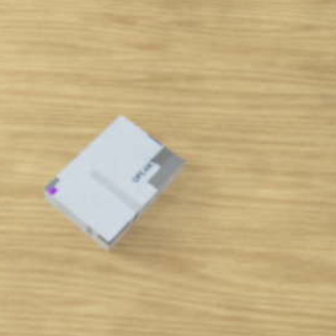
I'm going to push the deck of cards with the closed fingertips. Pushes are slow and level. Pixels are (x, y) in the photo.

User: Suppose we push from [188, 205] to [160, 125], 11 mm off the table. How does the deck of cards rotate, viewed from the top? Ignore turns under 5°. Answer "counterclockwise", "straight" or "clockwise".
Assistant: counterclockwise
